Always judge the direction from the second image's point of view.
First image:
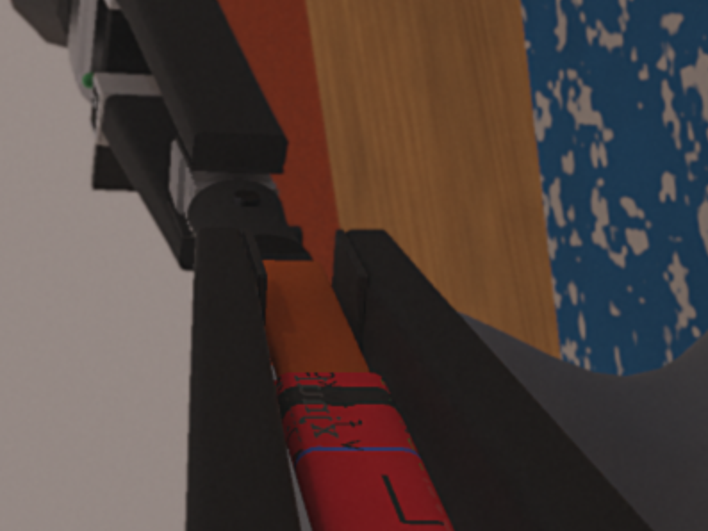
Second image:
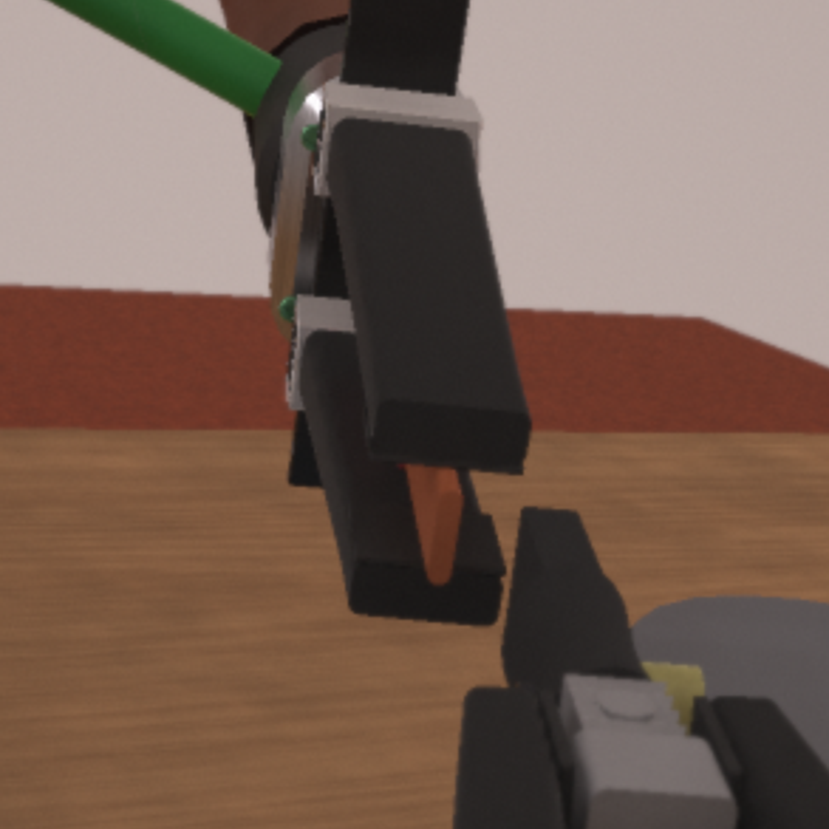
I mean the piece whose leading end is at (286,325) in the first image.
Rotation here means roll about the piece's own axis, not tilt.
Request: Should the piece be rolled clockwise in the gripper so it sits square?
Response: no
